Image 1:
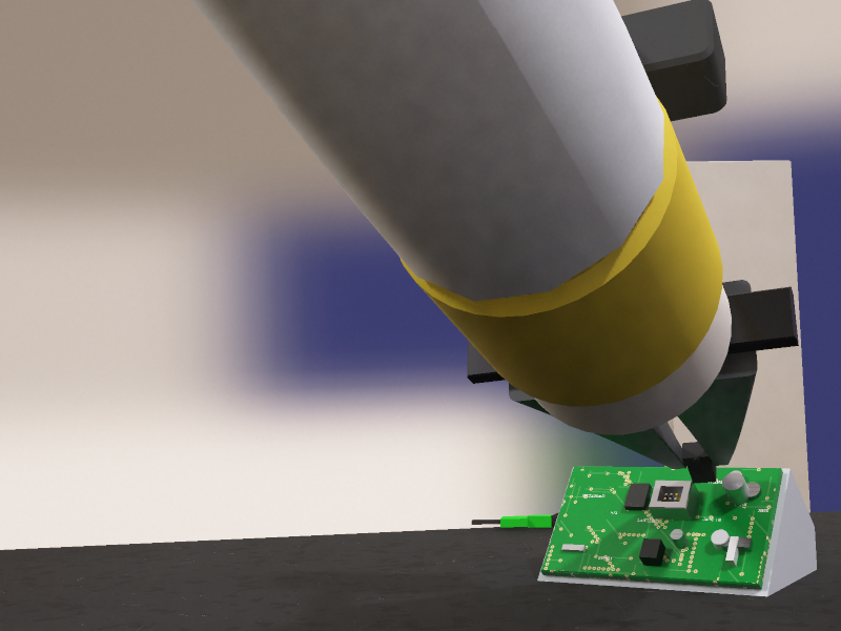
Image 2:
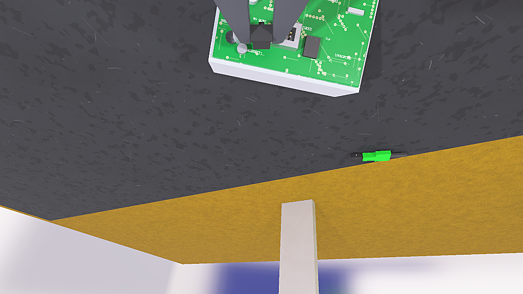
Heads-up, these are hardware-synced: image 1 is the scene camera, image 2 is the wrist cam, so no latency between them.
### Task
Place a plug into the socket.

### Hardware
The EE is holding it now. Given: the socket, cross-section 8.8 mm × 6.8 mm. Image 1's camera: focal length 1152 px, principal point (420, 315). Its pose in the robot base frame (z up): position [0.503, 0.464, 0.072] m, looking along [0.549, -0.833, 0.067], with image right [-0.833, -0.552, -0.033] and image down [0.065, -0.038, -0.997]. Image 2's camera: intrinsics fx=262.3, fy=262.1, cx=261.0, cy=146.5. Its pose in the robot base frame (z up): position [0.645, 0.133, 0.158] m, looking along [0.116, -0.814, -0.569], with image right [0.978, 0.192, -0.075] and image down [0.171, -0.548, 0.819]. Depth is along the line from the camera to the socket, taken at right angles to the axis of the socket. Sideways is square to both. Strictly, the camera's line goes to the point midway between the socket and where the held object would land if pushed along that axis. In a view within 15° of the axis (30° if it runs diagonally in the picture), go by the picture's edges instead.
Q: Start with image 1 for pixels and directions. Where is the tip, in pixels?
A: (705, 475)
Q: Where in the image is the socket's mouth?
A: (670, 493)
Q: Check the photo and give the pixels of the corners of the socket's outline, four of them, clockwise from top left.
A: (660, 486), (683, 486), (679, 501), (656, 501)
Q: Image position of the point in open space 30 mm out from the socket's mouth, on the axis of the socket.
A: (643, 443)
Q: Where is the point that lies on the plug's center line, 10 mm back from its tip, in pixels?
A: (699, 459)
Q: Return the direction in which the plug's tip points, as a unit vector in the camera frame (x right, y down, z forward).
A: [0.35, 0.69, 0.63]
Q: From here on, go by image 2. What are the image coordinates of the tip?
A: (261, 42)
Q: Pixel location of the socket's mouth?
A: (286, 32)
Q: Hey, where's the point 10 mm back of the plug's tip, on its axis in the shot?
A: (261, 36)
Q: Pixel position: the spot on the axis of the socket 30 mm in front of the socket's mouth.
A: (301, 9)
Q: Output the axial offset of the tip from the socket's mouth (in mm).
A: 0.7
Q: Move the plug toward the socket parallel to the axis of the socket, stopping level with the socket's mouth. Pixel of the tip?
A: (261, 43)
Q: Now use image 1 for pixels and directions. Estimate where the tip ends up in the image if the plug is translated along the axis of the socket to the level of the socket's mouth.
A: (705, 477)
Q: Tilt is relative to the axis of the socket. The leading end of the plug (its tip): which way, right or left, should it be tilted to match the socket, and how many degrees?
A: Right, 5°
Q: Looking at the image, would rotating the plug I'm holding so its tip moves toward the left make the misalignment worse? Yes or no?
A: Yes
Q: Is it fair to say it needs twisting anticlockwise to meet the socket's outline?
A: No
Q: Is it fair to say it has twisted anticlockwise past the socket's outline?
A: Yes
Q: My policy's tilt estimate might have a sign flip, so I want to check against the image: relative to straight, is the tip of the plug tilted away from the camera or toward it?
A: The tip is tilted away from the camera.
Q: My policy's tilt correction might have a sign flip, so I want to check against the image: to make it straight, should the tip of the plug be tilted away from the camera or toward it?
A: The tip should be tilted toward the camera.
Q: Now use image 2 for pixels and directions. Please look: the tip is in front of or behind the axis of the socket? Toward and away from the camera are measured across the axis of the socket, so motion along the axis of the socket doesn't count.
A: In front
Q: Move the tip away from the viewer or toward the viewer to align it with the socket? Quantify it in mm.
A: 10.8 mm away
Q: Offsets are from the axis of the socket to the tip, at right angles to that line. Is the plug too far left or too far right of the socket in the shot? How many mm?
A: Left, 9.3 mm
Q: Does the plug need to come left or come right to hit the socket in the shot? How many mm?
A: Right, 9.3 mm
